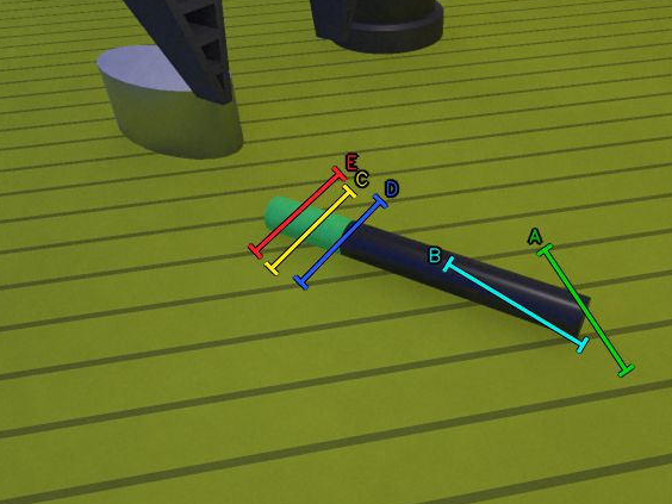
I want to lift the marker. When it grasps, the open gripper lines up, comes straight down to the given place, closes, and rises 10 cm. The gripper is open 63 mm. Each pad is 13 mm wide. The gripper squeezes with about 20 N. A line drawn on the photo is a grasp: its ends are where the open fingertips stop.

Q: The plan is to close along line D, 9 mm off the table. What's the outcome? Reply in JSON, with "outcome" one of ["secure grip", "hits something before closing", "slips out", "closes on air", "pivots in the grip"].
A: {"outcome": "secure grip"}
